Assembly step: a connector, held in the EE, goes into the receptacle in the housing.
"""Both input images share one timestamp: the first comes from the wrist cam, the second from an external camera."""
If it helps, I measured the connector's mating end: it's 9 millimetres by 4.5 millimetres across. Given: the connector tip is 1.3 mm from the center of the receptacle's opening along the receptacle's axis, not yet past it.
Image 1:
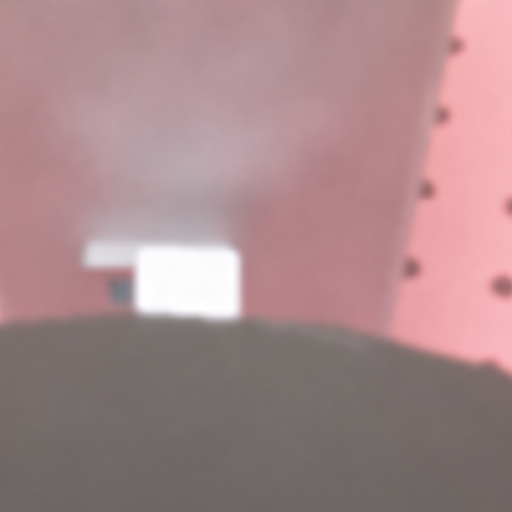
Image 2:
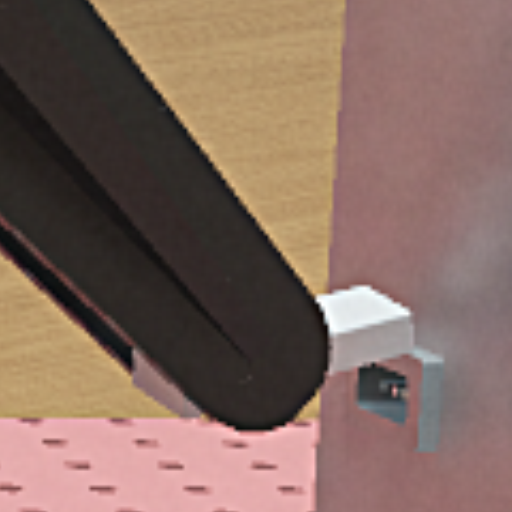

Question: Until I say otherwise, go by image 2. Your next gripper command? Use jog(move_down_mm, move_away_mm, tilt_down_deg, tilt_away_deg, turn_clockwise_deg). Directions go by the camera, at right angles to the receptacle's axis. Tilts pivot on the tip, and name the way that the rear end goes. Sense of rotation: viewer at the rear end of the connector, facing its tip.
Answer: jog(7.3, 4.6, -11, -3, -7)
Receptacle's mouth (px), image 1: (159, 292)
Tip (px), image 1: (186, 257)
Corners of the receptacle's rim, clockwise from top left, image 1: (108, 278), (208, 277), (208, 305), (110, 305)
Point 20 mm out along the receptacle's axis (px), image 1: (157, 480)
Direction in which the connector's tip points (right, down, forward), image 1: [0.00, -0.95, 0.30]
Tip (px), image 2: (390, 318)
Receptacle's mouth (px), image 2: (382, 391)
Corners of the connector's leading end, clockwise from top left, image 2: (366, 283), (413, 312), (415, 353), (368, 324)
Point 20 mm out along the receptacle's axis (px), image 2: (210, 400)
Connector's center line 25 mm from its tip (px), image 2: (174, 375)
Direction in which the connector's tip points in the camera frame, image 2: [0.91, -0.19, 0.36]
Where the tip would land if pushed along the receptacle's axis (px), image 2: (401, 317)
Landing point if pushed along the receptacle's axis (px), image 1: (186, 245)
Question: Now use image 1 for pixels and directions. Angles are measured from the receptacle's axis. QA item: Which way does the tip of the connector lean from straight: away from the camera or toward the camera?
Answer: The tip leans 11° toward the camera.
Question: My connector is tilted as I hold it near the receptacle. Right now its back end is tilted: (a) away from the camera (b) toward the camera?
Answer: a
